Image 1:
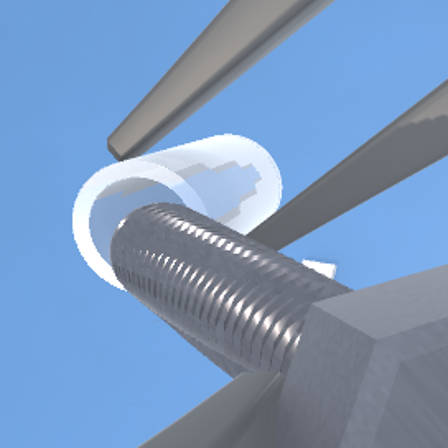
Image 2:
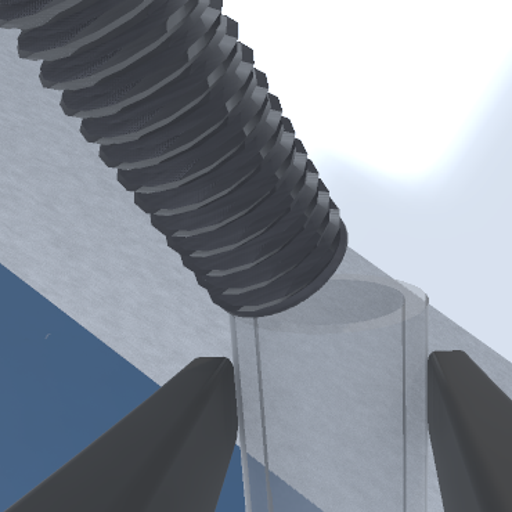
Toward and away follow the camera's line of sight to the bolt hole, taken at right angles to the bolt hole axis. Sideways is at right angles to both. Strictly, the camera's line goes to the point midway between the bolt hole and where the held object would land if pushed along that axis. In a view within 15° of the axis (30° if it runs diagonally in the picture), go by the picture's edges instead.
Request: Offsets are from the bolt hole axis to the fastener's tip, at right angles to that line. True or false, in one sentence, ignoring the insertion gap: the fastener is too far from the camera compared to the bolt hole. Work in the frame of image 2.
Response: False, it is not too far from the camera.

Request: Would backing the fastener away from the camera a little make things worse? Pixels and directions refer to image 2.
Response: No

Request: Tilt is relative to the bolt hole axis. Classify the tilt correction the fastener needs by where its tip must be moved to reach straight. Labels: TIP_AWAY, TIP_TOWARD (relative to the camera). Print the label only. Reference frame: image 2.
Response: TIP_TOWARD

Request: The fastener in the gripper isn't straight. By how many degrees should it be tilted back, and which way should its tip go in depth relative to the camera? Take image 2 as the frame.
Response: 26°, tip toward the camera

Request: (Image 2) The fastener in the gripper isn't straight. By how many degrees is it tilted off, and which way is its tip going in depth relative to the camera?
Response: 26°, tip away from the camera

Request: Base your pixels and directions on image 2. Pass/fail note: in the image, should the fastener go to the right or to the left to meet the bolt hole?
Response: To the right

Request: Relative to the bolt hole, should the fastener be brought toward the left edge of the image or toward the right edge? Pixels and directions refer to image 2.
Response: It should be brought toward the right edge.

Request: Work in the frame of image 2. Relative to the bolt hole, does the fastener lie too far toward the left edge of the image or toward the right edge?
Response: It lies too far toward the left edge.

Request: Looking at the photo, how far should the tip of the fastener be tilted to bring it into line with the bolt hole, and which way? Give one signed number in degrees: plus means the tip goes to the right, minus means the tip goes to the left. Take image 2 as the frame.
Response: -23°
